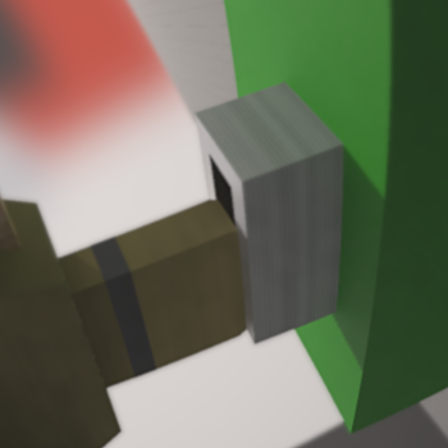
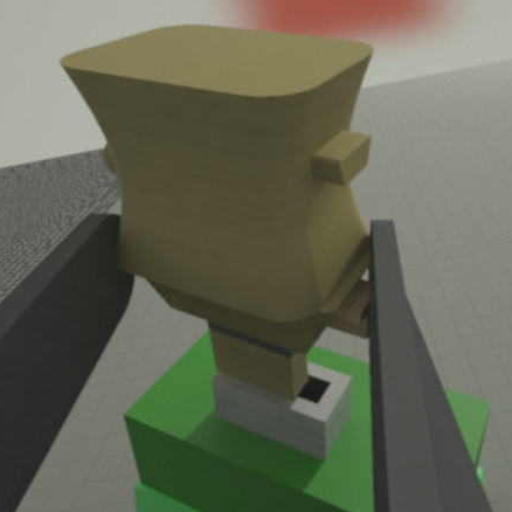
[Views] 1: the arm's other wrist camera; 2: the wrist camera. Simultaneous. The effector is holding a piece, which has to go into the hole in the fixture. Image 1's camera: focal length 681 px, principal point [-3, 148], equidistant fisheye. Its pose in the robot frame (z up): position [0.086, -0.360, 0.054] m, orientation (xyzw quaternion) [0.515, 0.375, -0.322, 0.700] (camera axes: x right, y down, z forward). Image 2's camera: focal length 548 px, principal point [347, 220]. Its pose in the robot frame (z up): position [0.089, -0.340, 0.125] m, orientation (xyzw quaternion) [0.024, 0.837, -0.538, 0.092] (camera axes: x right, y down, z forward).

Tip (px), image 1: [233, 269]
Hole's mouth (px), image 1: [228, 235]
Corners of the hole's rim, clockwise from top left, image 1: [208, 152], [231, 187], [243, 309], [225, 273]
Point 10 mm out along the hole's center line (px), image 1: [148, 263]
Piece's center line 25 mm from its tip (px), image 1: [36, 344]
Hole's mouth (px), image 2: [282, 377]
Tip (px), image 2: [262, 377]
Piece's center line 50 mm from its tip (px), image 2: [235, 166]
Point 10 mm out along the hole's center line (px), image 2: [280, 342]
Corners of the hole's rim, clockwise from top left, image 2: [249, 354], [331, 382], [317, 404], [233, 373]
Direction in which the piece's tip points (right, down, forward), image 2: [0.01, 0.85, 0.52]
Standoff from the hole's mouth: 0.4 mm
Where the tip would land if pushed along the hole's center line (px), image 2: [262, 378]
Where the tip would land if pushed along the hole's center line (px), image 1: [236, 268]

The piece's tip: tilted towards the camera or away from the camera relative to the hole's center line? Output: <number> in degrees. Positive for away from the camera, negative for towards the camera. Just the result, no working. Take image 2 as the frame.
2

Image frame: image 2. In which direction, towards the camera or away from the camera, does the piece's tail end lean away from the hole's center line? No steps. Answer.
Towards

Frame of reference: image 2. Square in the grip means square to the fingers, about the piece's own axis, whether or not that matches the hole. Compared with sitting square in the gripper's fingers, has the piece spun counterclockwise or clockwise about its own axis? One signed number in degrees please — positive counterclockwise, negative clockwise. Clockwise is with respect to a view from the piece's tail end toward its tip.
-25

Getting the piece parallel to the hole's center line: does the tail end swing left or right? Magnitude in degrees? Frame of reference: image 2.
Right, 2 degrees

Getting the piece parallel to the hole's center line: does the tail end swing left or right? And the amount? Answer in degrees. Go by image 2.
Right, 2 degrees

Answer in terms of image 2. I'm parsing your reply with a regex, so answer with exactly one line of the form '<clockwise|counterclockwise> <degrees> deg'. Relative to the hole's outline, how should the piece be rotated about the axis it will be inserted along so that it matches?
counterclockwise 2 deg

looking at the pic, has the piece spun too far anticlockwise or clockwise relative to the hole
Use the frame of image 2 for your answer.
clockwise

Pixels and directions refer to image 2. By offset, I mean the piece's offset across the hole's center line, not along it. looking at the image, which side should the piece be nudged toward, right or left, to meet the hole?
right

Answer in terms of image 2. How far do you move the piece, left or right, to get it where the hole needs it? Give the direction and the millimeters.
4.2 mm right
